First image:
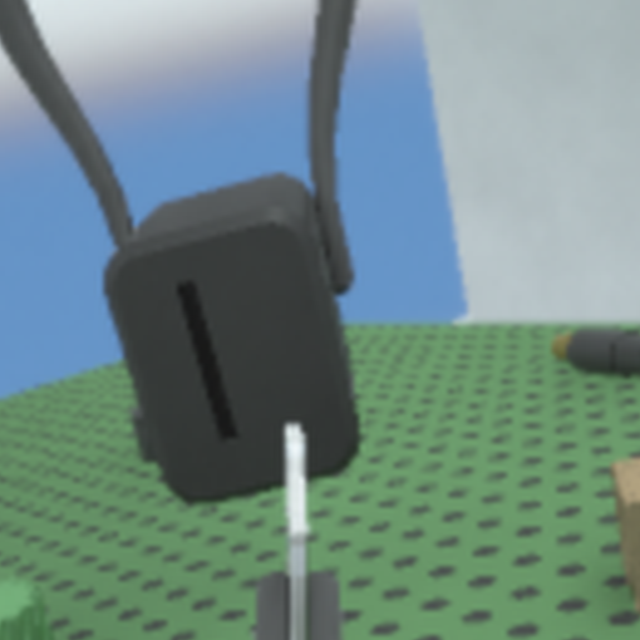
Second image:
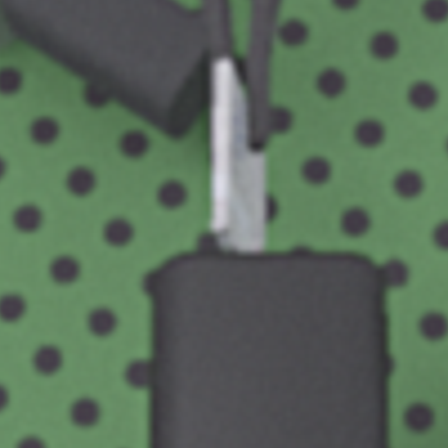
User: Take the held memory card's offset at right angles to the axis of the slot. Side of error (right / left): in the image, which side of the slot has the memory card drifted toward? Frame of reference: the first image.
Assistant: Right
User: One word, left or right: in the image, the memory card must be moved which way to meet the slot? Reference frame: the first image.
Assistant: left
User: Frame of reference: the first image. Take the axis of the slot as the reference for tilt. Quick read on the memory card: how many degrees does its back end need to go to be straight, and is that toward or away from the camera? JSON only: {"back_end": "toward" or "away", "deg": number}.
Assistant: {"back_end": "toward", "deg": 7}
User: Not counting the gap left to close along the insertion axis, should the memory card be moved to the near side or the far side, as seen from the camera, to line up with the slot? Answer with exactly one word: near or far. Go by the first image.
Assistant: near
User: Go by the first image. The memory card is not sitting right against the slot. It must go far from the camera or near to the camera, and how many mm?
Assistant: Near to the camera, by 14.9 mm.
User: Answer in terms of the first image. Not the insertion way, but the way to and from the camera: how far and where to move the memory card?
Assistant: 14.9 mm closer to the camera
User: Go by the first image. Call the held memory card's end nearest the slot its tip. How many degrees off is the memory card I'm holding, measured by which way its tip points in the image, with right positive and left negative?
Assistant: -3°
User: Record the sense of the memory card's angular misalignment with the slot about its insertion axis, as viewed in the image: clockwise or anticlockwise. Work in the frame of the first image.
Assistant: clockwise
